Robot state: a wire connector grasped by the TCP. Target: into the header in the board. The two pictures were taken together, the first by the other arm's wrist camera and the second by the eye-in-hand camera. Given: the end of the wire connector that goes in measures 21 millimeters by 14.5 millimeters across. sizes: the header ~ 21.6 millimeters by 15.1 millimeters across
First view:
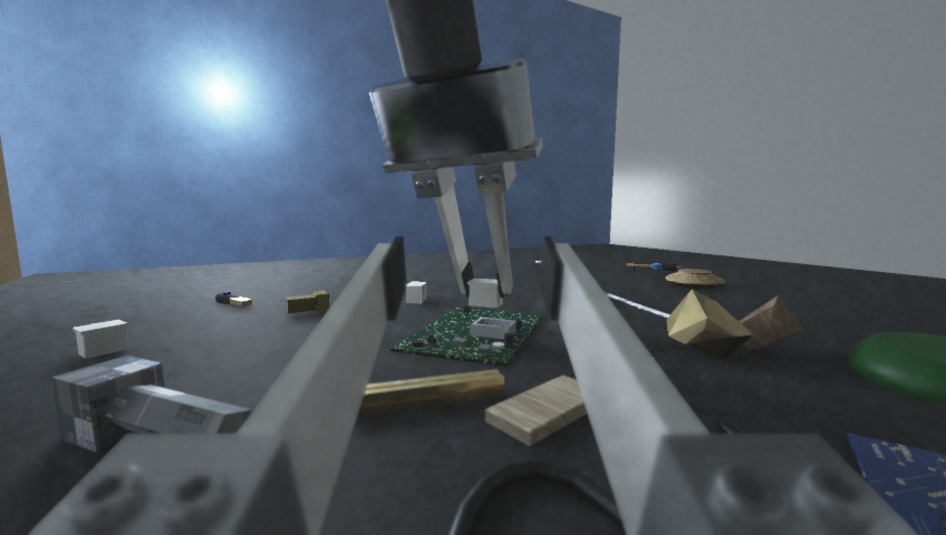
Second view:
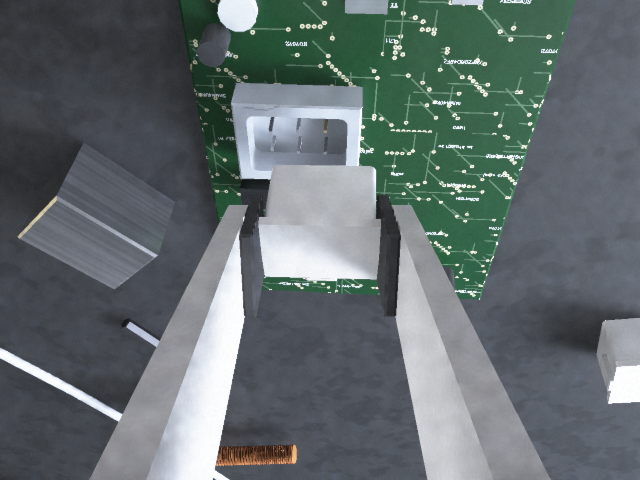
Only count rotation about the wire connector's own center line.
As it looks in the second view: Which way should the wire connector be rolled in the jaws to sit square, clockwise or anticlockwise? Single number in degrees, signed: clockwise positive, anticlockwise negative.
2
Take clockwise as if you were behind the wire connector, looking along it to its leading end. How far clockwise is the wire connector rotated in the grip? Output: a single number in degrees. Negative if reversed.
-2
